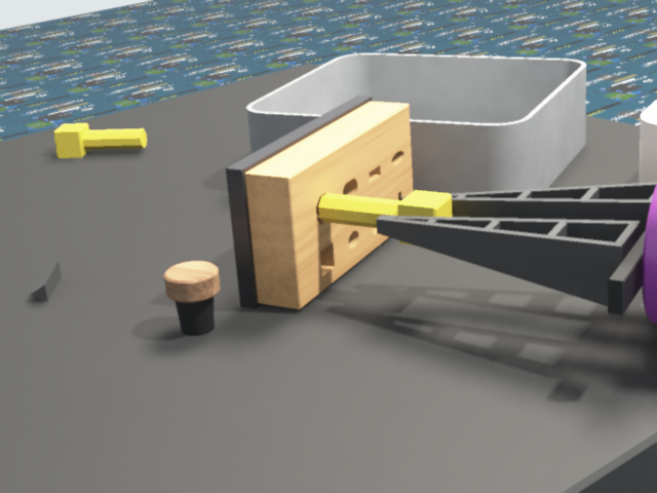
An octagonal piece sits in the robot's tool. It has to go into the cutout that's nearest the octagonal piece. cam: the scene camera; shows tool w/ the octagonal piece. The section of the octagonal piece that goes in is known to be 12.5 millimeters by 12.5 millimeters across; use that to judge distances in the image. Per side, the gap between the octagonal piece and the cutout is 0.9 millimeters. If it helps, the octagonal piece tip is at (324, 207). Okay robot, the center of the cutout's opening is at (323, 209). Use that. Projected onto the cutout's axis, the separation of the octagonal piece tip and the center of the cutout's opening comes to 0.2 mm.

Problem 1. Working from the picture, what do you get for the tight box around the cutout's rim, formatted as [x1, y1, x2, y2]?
[316, 193, 331, 224]

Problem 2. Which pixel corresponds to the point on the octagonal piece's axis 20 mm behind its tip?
(362, 211)

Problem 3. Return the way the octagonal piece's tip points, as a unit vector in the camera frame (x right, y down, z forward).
[-0.88, -0.11, 0.46]

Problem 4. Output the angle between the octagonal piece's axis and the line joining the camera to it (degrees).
62

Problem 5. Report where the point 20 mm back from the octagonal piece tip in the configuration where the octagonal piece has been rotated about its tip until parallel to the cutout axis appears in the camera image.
(362, 211)

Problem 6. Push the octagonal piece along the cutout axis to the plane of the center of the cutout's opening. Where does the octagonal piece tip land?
(324, 207)
